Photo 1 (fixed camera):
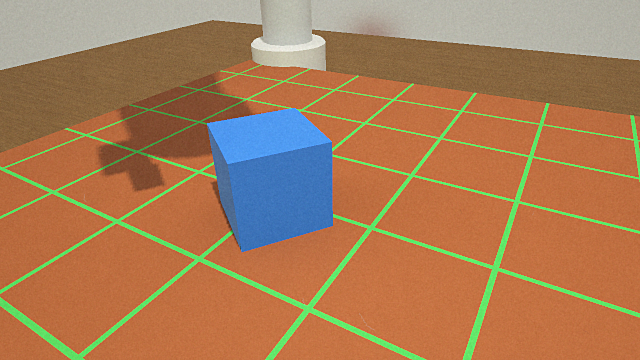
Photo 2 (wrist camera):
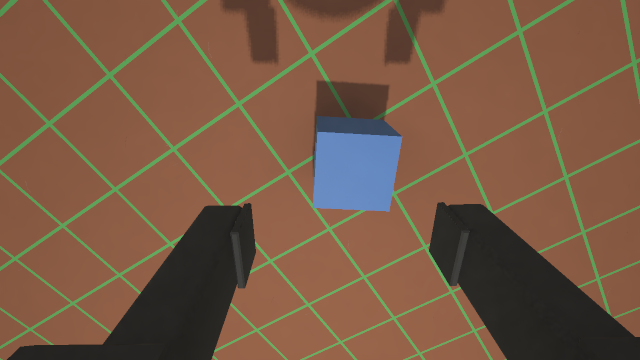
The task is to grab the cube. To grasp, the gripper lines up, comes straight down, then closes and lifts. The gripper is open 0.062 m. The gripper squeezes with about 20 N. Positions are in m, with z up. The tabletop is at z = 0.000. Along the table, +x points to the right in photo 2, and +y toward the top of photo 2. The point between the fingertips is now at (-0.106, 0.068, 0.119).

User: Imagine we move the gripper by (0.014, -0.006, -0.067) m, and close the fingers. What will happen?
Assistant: The fingers miss it, and close on air.

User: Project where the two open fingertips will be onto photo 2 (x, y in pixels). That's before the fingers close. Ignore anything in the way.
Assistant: (301, 173) and (410, 172)

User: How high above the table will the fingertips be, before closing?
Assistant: 0.052 m
